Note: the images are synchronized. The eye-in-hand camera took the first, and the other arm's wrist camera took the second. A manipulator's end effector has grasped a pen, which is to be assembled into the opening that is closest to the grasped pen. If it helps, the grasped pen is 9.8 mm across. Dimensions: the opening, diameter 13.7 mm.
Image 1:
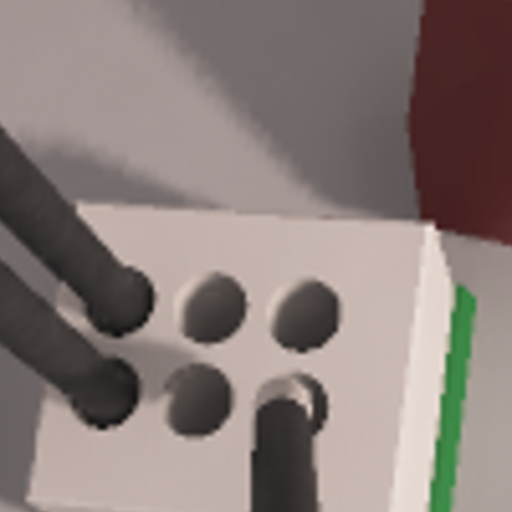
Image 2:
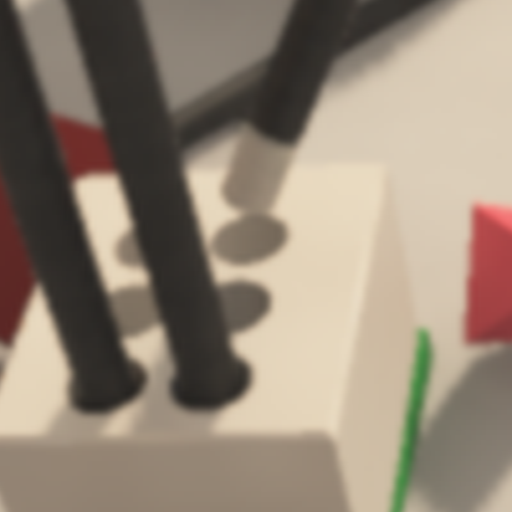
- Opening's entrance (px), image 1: (290, 409)
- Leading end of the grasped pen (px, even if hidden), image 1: (282, 402)
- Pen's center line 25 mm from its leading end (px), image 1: (283, 444)
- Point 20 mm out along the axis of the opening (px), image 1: (268, 380)
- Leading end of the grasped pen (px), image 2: (245, 203)
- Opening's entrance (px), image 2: (249, 239)
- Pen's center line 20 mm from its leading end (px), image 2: (286, 100)
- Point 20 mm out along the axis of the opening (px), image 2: (226, 145)
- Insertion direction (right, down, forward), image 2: [0.15, 0.67, 0.73]
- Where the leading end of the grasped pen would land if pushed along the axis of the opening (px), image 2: (253, 238)
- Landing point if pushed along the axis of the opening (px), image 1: (290, 413)
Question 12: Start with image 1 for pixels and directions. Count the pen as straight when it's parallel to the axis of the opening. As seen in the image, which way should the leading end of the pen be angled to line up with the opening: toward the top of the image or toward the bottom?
bottom
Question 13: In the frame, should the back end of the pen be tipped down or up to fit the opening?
up
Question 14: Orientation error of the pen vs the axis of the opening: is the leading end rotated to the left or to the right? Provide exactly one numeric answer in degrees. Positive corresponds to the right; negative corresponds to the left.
-10
